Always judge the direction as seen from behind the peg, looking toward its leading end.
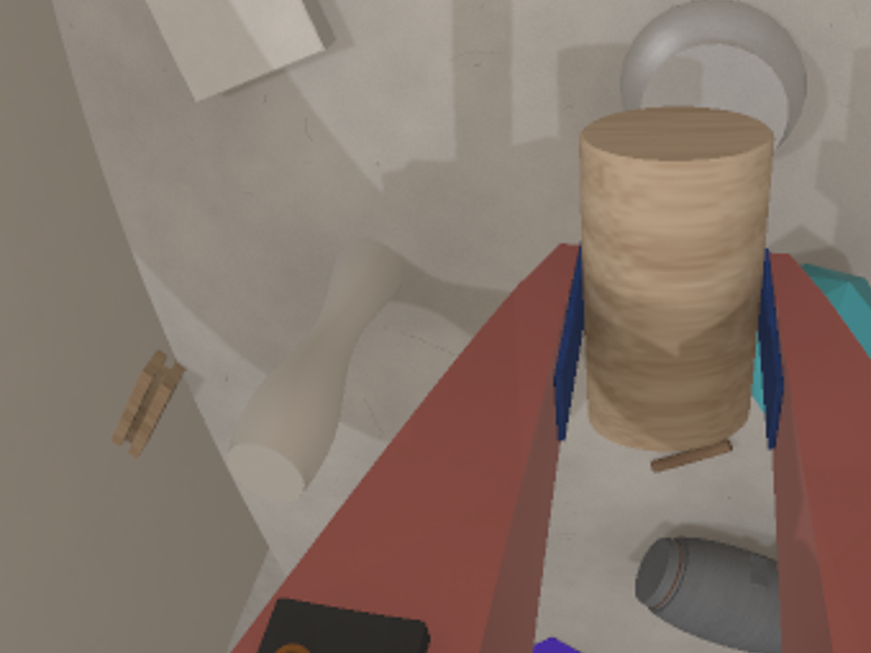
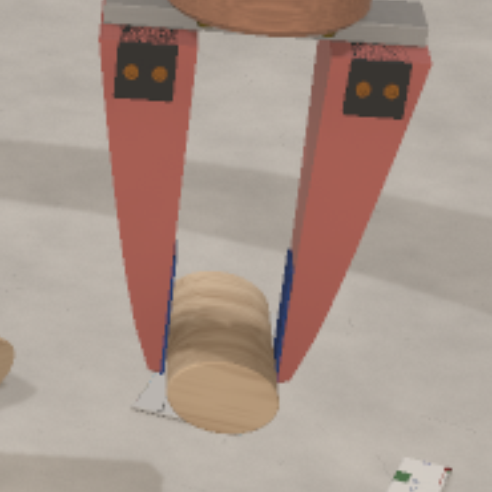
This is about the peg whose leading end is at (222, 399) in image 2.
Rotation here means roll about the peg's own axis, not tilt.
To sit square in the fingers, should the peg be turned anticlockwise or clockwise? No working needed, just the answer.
Clockwise

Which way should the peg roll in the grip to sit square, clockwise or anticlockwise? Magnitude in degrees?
Clockwise, 9°
